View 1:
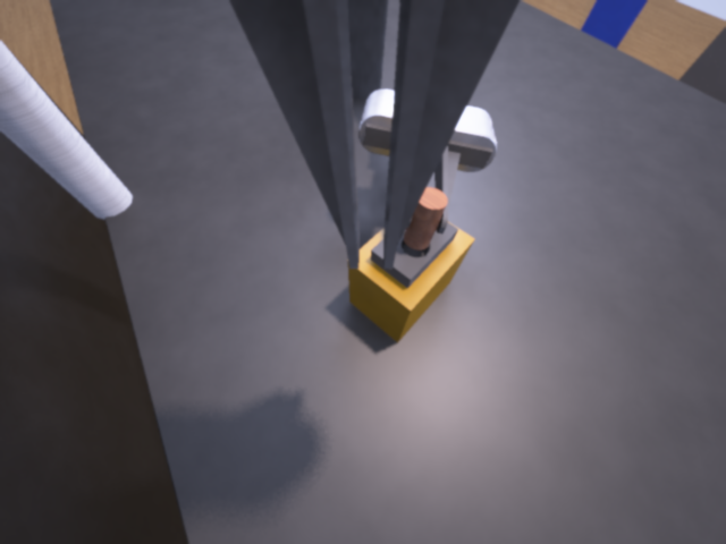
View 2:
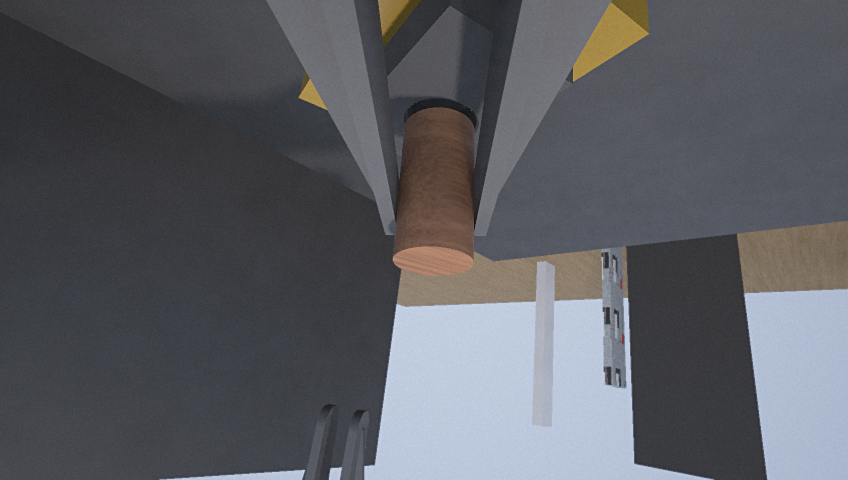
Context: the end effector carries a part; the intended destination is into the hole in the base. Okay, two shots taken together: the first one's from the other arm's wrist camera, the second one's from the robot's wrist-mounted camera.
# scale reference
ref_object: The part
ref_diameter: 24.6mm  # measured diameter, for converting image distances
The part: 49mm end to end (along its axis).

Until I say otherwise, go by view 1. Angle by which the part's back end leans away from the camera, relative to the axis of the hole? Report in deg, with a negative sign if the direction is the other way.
6
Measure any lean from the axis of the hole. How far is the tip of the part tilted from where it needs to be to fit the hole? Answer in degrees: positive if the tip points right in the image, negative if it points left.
-3°
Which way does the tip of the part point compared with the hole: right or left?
Left
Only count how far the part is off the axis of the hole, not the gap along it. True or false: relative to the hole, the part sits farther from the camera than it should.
True
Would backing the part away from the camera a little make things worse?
Yes
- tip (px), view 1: (416, 239)
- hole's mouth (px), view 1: (415, 245)
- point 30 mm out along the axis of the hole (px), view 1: (421, 224)
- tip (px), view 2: (439, 131)
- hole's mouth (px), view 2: (441, 122)
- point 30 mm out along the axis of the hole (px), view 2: (432, 198)
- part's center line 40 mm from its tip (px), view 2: (434, 235)
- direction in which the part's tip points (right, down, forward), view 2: [0.05, -0.91, 0.40]
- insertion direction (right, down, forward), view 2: [0.11, -0.94, 0.32]
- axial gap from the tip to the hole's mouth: 5.7 mm
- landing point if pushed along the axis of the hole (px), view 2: (440, 117)
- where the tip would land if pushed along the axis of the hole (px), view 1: (415, 242)
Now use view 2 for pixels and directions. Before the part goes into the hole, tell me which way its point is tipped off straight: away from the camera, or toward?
Away
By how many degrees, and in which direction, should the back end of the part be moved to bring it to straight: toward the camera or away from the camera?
5°, away from the camera
